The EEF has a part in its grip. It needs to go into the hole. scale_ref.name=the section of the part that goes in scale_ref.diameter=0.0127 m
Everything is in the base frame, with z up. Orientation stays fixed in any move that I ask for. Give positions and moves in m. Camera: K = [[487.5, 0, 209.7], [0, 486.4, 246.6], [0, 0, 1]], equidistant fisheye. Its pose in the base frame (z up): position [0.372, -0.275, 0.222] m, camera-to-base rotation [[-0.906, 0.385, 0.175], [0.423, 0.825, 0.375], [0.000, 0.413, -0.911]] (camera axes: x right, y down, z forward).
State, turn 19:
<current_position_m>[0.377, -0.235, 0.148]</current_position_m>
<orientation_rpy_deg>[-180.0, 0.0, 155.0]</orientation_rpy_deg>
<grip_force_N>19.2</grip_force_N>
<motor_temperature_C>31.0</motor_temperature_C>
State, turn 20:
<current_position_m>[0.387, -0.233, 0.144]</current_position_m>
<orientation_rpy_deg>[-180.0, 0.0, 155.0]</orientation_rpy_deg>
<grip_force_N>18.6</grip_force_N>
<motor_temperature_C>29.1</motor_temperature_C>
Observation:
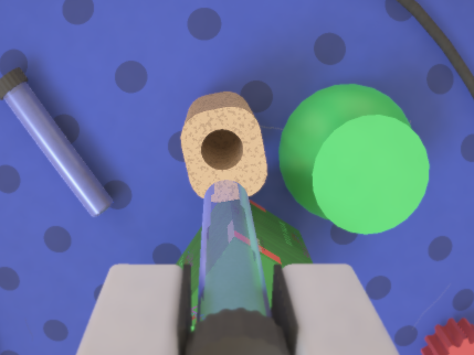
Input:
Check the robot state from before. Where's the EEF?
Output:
[0.387, -0.233, 0.144]
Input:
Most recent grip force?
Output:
18.6 N
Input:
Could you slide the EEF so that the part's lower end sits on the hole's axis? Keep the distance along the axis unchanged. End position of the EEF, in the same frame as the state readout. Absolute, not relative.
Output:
[0.385, -0.238, 0.144]
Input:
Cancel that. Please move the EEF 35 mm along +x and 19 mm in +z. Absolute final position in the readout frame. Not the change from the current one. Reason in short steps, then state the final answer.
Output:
Now at [0.387, -0.233, 0.144]
Move by [0.035, 0.000, 0.019]
x: 0.387 + 0.035 = 0.422
y: -0.233 + 0.000 = -0.233
z: 0.144 + 0.019 = 0.163
Final answer: [0.422, -0.233, 0.163]
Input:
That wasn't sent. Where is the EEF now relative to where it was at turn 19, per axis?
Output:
[0.010, 0.002, -0.004]
